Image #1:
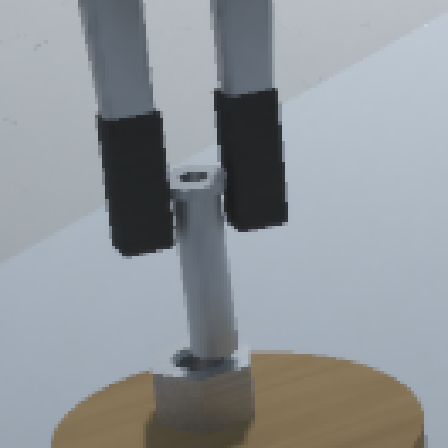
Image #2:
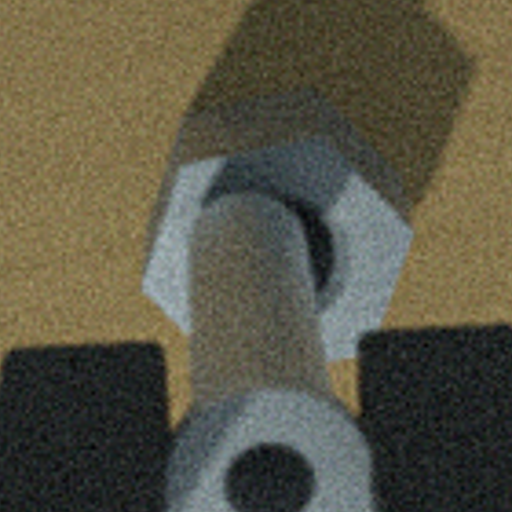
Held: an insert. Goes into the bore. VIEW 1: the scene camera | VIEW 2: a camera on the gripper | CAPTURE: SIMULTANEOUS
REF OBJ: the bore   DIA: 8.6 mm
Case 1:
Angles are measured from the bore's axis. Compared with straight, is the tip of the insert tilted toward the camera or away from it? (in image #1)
The tip is tilted 2° away from the camera.
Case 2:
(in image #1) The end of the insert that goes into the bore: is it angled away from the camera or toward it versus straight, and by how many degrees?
Away from the camera, 2°
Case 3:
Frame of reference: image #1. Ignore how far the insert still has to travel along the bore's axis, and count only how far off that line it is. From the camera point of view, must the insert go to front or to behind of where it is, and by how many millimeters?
To behind, 1.3 mm
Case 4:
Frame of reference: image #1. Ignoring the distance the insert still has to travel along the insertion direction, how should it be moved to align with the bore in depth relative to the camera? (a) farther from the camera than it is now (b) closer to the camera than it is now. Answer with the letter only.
a
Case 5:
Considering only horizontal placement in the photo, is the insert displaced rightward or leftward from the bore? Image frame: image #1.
It's displaced rightward.
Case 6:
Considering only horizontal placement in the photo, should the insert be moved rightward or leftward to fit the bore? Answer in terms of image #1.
It should be moved leftward.
